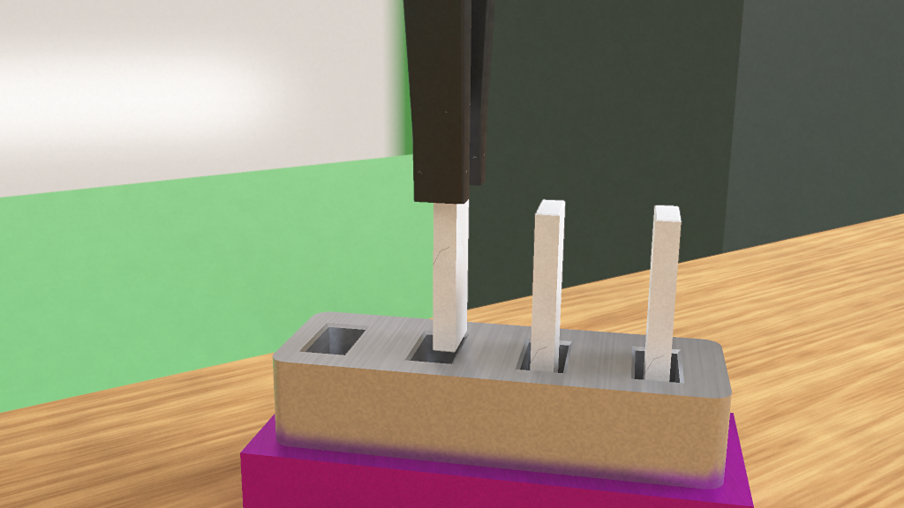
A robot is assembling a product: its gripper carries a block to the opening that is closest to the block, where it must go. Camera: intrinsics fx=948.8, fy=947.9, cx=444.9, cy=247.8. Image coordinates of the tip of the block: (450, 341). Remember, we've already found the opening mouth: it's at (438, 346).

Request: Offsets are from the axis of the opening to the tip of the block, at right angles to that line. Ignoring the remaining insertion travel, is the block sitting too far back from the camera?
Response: Yes.
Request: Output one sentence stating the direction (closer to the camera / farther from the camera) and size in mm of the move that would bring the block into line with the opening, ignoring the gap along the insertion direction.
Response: Move it 1 mm closer to the camera.
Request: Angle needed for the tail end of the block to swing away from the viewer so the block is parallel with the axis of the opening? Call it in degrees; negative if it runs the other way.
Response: 0
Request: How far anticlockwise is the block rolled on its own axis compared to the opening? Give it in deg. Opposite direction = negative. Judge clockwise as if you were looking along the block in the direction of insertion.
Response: -1
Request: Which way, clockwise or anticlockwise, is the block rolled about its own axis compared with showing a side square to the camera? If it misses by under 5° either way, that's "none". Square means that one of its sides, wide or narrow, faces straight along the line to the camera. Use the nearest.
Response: Clockwise
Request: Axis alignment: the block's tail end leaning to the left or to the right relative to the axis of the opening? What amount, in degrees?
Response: 0°
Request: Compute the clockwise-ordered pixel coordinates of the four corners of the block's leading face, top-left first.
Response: (446, 330), (465, 332), (454, 352), (434, 350)
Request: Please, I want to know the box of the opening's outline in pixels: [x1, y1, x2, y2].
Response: [408, 331, 465, 362]
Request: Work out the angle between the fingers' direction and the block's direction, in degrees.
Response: 0
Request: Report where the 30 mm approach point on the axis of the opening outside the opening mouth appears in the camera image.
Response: (438, 262)
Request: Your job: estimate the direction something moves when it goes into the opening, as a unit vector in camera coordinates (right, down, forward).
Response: [-0.01, 0.97, 0.26]
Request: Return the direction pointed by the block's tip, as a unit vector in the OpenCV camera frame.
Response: [-0.01, 0.97, 0.26]
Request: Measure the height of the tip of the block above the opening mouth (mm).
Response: 1
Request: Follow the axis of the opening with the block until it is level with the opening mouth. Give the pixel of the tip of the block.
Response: (450, 344)
